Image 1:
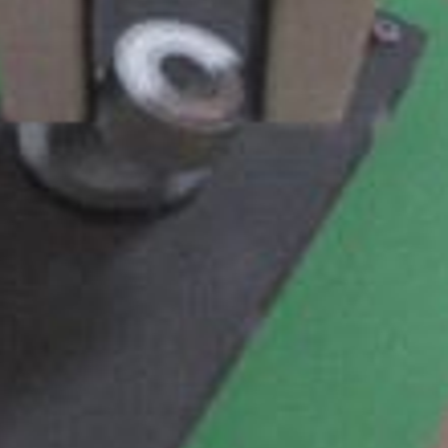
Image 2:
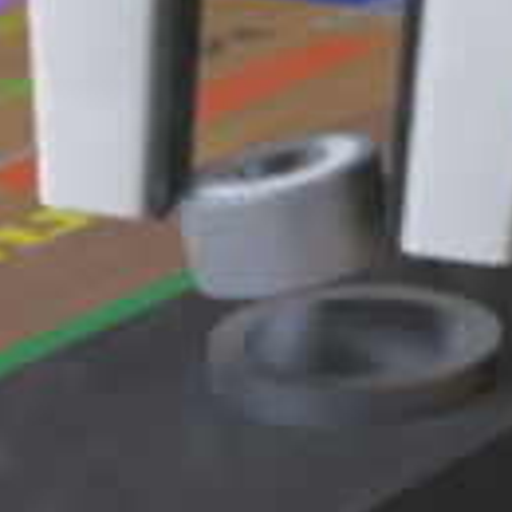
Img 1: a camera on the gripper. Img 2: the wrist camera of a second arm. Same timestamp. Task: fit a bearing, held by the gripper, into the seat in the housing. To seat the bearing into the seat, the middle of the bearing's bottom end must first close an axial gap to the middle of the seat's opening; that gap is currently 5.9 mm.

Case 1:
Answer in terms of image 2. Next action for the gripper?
Swing the bearing's rear end 11° to the right and 2° nearer to the camera, pivoting on its lower end. Shift the bearing 4.4 mm to the right and 3.1 mm nearer to the camera. Then push it straight in.
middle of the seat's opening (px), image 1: (116, 135)
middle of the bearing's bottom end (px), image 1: (162, 118)
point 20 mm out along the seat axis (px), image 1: (136, 16)
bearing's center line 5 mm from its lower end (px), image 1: (175, 91)
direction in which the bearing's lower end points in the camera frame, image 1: [-0.31, 0.46, 0.83]
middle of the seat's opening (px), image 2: (354, 334)
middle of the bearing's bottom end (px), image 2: (297, 258)
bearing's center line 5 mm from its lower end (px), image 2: (283, 202)
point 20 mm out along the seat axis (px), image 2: (342, 103)
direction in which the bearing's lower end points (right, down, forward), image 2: [0.25, 0.92, 0.29]
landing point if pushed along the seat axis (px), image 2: (301, 324)
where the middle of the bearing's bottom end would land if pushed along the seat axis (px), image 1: (155, 151)

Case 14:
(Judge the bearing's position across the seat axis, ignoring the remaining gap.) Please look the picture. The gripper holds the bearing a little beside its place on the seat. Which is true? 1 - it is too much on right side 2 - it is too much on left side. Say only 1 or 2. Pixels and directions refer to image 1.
1

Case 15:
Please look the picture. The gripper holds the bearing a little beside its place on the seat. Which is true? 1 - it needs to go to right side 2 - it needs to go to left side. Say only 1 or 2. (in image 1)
2

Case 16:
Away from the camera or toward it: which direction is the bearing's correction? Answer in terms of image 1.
Away from the camera.

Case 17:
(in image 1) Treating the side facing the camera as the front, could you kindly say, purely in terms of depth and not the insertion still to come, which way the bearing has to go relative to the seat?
Toward the back
